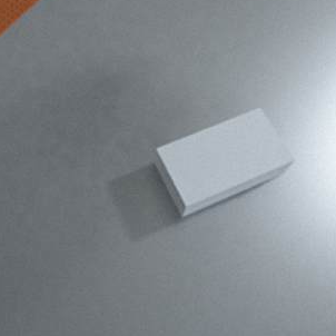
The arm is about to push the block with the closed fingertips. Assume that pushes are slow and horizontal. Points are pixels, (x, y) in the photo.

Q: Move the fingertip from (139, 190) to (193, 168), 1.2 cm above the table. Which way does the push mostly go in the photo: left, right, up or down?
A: right

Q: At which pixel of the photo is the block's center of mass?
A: (221, 161)

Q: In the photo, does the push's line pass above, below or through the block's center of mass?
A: Through it

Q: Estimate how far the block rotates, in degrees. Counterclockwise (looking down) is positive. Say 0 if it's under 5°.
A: 0
